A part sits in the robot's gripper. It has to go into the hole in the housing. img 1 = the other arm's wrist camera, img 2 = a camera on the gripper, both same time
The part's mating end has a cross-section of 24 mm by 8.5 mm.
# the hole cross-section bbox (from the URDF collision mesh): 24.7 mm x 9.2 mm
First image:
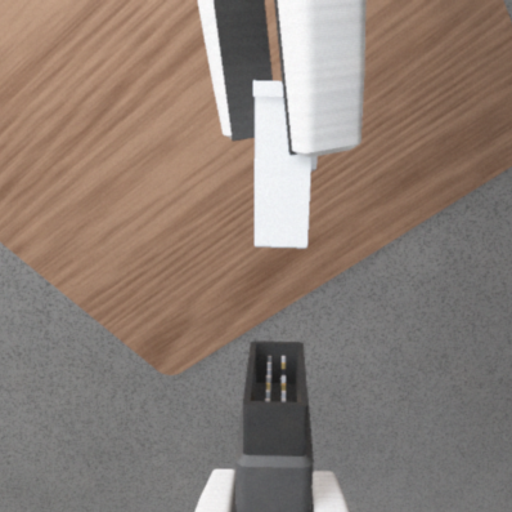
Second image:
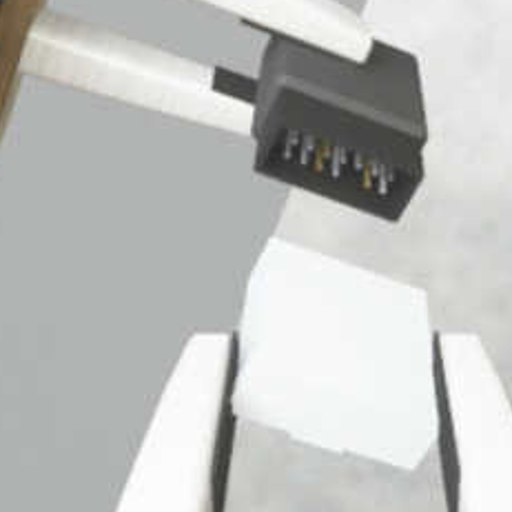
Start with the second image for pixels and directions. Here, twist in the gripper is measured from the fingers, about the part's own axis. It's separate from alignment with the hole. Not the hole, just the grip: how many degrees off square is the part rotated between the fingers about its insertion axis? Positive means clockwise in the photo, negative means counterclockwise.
24°
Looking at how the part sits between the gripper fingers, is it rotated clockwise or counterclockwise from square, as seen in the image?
Clockwise
